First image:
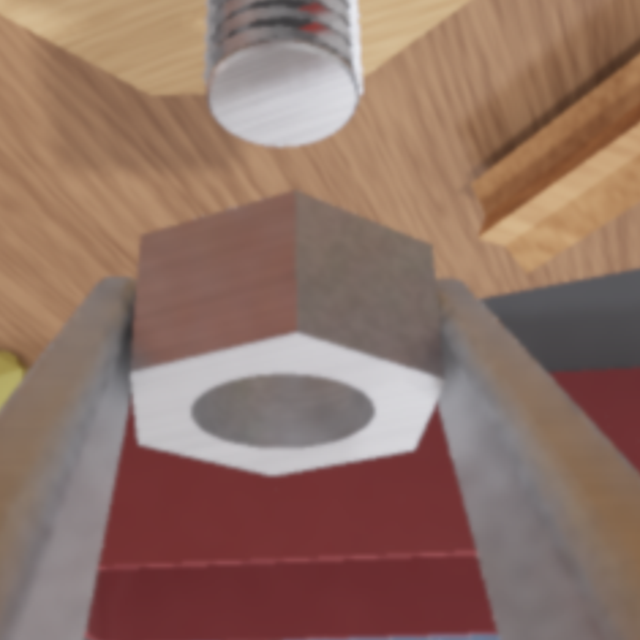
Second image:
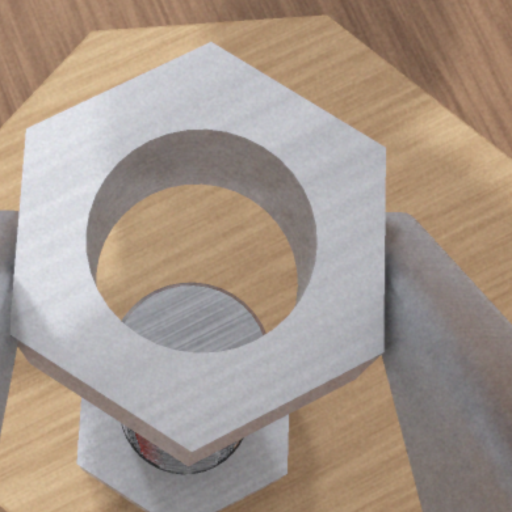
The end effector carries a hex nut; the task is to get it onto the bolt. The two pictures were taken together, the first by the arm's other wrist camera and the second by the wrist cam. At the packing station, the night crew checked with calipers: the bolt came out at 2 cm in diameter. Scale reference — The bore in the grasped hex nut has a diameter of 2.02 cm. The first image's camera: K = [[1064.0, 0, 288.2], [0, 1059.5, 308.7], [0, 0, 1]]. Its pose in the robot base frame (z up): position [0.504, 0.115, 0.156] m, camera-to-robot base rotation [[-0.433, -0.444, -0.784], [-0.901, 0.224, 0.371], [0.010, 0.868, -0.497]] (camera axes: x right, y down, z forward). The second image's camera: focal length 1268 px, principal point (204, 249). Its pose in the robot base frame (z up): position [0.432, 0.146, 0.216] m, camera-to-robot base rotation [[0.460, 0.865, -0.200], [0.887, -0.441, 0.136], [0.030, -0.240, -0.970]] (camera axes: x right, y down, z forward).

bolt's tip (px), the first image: (282, 100)
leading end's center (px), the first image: (282, 281)
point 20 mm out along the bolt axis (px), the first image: (284, 233)
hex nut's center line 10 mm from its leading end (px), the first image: (282, 357)
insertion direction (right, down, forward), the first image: [-0.01, -0.87, 0.50]
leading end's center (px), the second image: (197, 280)
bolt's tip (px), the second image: (191, 360)
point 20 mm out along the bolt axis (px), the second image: (194, 330)
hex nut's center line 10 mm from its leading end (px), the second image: (199, 257)
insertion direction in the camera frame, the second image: [-0.03, 0.24, 0.97]
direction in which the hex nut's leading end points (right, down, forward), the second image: [-0.03, 0.24, 0.97]
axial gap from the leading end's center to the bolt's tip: 24 mm
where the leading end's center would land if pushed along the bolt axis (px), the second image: (192, 323)
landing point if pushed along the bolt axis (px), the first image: (280, 123)
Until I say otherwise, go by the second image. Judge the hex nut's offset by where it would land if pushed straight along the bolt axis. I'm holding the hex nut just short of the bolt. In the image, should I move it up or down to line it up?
down
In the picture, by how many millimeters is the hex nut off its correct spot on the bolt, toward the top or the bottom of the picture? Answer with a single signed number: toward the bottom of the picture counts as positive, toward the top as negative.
-4 mm
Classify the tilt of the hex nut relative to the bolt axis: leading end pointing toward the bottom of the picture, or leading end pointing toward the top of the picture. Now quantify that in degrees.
0°
